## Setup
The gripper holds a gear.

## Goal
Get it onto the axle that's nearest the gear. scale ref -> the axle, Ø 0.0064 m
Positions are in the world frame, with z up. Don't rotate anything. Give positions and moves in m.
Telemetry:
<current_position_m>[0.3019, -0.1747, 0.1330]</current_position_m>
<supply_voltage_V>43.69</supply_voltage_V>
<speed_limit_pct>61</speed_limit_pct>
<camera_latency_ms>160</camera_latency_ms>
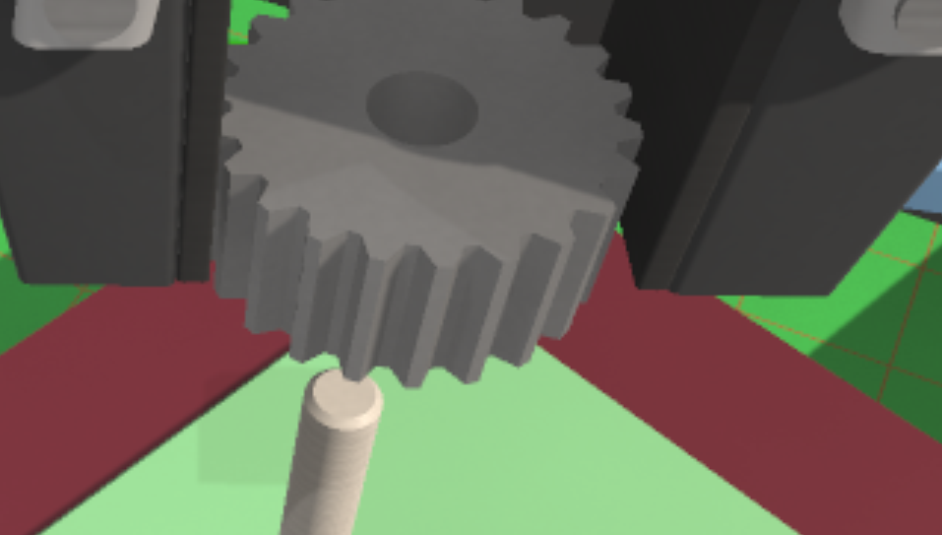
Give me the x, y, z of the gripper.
[0.3019, -0.1747, 0.1330]
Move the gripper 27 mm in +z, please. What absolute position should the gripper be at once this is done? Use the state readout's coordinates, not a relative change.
[0.3019, -0.1747, 0.1600]
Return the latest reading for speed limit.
61%
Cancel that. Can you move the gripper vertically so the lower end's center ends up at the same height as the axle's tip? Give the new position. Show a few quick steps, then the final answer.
Now at [0.3019, -0.1747, 0.1330]
Move by [0.0000, 0.0000, -0.0221]
x: 0.3019 + 0.0000 = 0.3019
y: -0.1747 + 0.0000 = -0.1747
z: 0.1330 - 0.0221 = 0.1109
So: [0.3019, -0.1747, 0.1109]
